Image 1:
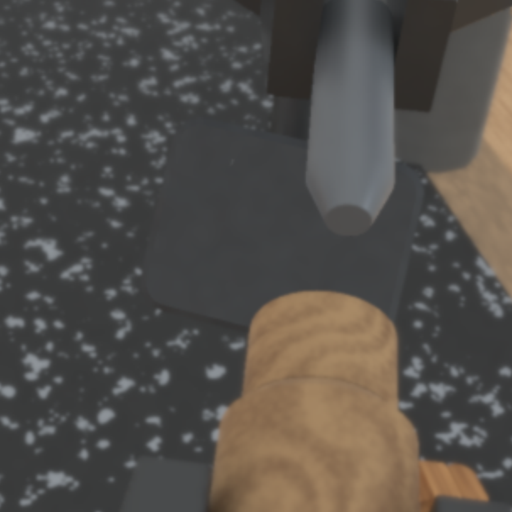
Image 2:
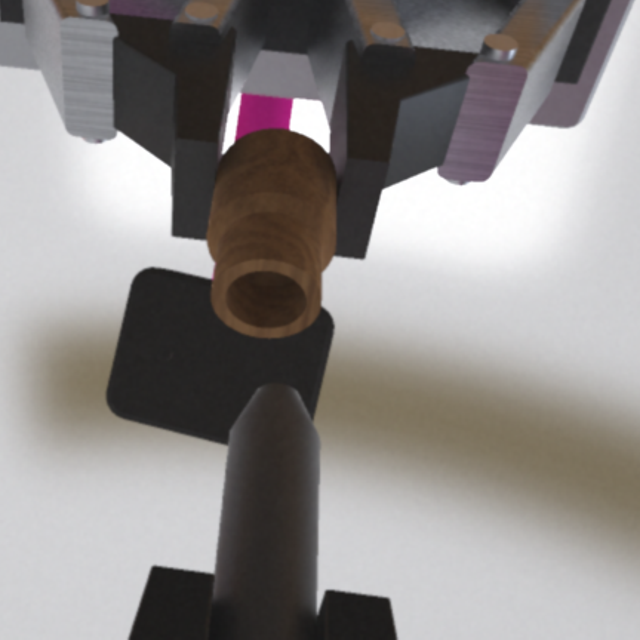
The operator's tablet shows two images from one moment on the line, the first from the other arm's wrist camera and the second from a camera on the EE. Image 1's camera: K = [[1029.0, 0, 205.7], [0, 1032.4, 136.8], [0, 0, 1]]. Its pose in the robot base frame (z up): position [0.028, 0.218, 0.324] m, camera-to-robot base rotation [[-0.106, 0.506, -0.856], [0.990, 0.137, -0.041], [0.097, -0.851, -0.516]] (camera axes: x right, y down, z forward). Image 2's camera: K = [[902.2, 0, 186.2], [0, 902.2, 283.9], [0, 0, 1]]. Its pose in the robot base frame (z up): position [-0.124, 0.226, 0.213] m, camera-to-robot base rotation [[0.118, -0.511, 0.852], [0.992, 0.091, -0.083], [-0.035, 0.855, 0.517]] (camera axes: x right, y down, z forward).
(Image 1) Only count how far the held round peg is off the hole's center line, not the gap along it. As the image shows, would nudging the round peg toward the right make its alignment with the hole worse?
Yes
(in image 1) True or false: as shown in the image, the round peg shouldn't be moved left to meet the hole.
False
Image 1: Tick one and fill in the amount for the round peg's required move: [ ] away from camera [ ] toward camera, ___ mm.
Toward camera, 1 mm
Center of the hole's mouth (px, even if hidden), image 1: (322,336)
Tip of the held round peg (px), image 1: (348,220)
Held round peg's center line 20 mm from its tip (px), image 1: (353,82)
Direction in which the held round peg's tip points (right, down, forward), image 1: [-0.12, 0.69, -0.72]
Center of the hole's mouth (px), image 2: (265,300)
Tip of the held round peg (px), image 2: (277,397)
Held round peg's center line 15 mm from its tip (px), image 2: (268,532)
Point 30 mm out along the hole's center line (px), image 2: (245,542)
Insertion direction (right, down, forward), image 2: [0.12, -0.69, 0.71]
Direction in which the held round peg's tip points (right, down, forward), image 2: [0.12, -0.69, 0.71]
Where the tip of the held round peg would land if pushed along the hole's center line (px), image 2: (283,296)
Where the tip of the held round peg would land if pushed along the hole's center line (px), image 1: (344,345)
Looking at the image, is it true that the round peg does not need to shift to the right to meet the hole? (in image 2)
Yes
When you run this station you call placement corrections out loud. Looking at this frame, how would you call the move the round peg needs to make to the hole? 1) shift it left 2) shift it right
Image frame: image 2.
1
